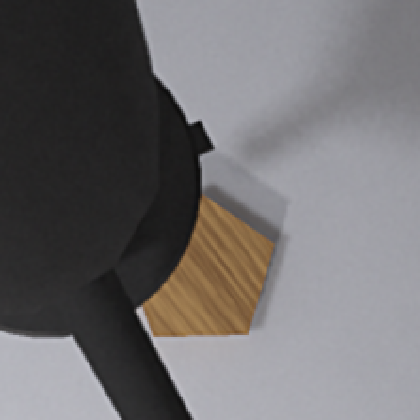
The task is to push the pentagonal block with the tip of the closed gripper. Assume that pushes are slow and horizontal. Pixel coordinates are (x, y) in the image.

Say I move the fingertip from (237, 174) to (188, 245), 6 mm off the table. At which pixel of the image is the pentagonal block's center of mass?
(198, 270)

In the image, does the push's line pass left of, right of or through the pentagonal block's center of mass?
Left of it

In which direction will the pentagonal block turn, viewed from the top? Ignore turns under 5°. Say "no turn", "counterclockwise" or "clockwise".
counterclockwise
